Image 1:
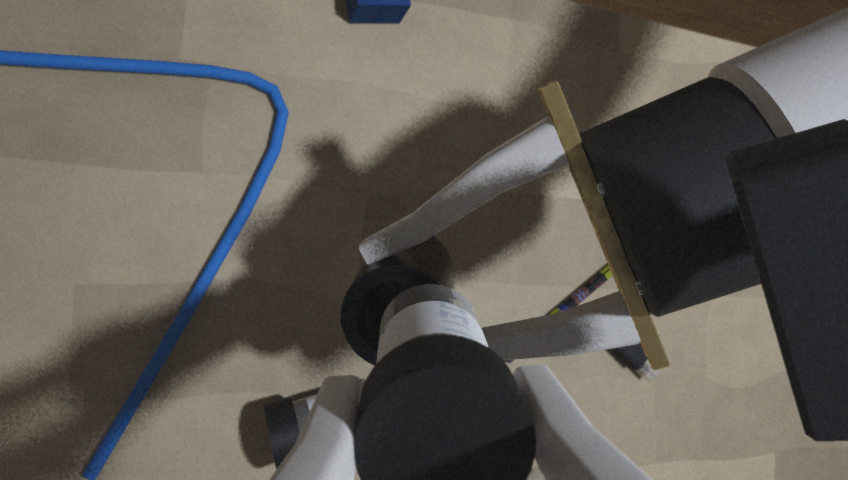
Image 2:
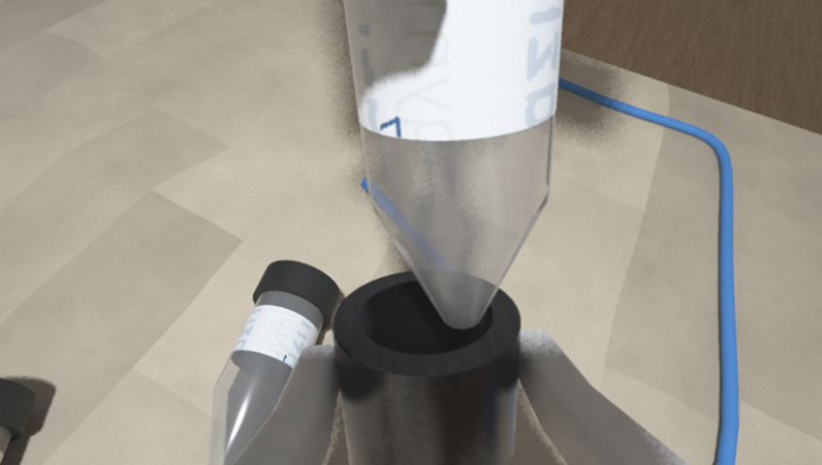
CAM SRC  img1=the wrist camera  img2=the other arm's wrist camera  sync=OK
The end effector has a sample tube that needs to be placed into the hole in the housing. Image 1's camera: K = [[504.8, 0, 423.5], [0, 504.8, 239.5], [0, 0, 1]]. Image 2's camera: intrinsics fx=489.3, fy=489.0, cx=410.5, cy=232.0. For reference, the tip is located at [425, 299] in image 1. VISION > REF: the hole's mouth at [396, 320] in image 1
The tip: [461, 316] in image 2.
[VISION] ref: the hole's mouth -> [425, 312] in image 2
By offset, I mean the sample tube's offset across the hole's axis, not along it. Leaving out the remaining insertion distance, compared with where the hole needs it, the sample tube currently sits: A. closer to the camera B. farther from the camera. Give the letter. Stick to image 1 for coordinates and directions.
A
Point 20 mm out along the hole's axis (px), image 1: [389, 345]
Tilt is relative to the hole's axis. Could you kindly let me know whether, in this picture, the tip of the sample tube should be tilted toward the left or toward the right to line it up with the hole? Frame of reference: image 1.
The tip should be tilted toward the right.
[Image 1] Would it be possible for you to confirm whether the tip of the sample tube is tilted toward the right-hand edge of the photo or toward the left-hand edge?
It is tilted toward the left-hand edge.
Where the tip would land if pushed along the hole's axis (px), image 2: [461, 352]
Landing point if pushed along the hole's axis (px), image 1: [426, 290]
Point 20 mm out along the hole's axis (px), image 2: [422, 228]
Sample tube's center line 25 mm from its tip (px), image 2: [457, 193]
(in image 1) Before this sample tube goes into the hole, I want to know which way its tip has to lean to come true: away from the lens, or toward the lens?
Toward the lens
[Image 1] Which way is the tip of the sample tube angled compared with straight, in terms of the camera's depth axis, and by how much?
Away from the camera, 2°
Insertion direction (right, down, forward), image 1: [0.06, -0.25, 0.97]
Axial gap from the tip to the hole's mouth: 8.1 mm
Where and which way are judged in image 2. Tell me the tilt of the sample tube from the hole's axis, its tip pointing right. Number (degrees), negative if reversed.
2
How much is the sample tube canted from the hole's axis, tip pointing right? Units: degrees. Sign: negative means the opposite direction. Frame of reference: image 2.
2
